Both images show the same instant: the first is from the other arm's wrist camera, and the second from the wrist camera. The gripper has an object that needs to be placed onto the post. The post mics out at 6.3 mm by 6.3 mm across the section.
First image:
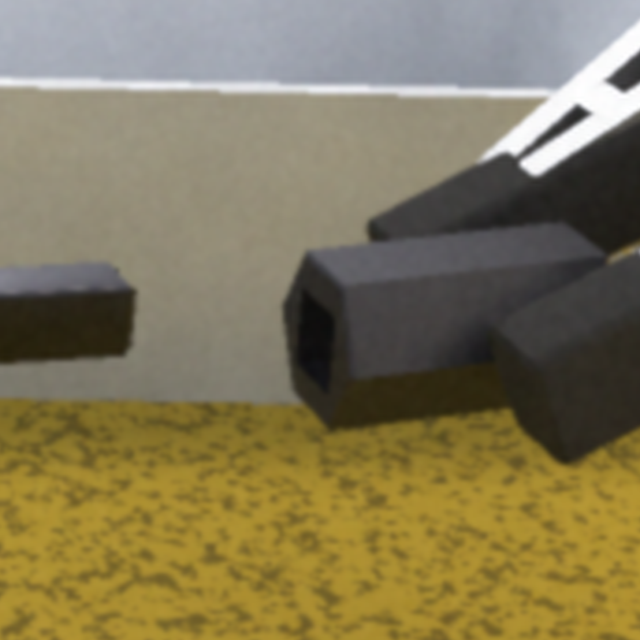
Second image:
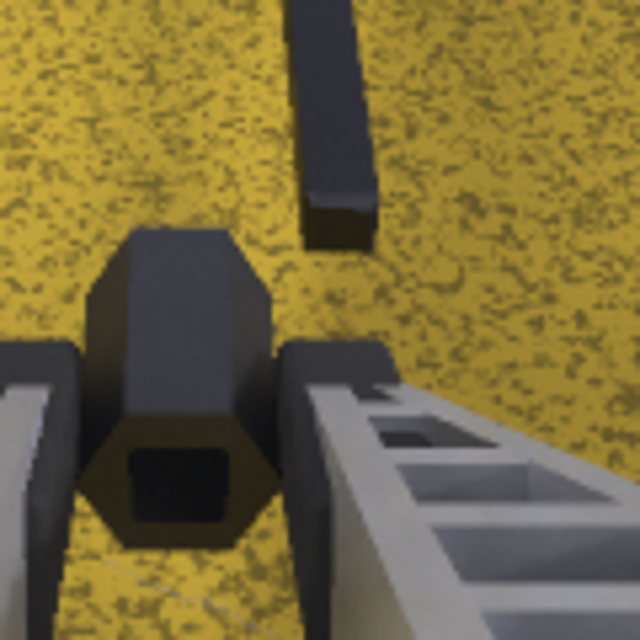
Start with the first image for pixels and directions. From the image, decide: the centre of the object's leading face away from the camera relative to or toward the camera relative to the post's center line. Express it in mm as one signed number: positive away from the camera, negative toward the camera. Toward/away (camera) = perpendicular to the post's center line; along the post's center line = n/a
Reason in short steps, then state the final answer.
The first image: leading end at [315, 341], post at [125, 308]
The second image: leading end at [178, 291], post at [341, 230]
Let g be the gap along the axis, d the offset away from the first image's camera, and s the offset downward in the first image
s ≈ 3.6 mm
In the first image it looks 14.8 mm out along the axis: 0.94 g - 0.34 d = 14.8
In the second image it looks -13.2 mm across the axis (right is positive): 0.84 d - 0.54 s = -13.2
Solving: g = 10.9 mm, d = -13.4 mm
Answer: -13.4
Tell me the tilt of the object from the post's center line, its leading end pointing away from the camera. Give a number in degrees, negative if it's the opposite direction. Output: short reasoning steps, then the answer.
Leading end at [315, 341]
10 mm back along its center line: [432, 327]
If it were straight, that would be at [431, 333]
The difference has a component of 1.2 px toward the camera
At about 5.77 px/mm, that's 1.2 / 5.77 = 0.2 mm
Its tail end leans asin(0.2 / 10) = 1° that way, so its leading end points away from the camera
Answer: 1
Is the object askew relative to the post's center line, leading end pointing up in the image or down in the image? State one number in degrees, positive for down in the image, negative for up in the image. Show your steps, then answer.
Leading end at [315, 341]
10 mm back along its center line: [432, 327]
If it were straight, that would be at [431, 333]
The difference has a component of 6.4 px up in the image
At about 12.52 px/mm, that's 6.4 / 12.52 = 0.5 mm
Its tail end leans asin(0.5 / 10) = 3° that way, so its leading end points down in the image
Answer: 3
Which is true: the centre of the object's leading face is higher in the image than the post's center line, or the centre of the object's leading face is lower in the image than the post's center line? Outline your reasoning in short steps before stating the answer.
Leading end at [315, 341], post at [125, 308]
Gap along the axis ≈ 10.9 mm
Pushed straight on, it lands at [185, 349]
Its miss has a component of 44.4 px down in the image
Scale that way ≈ 12.39 px/mm
Offset = 44.4 / 12.39 = 3.6 mm
Answer: Lower
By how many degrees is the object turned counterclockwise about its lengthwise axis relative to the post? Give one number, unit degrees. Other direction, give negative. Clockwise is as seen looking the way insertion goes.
1
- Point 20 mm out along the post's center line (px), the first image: [347, 295]
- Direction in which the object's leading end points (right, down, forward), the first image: [-0.98, 0.13, -0.18]
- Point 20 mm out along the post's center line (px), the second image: [359, 392]
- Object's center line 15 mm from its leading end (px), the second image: [178, 415]
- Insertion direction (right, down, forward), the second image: [0.00, -0.59, 0.81]
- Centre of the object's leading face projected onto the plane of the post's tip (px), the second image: [179, 208]
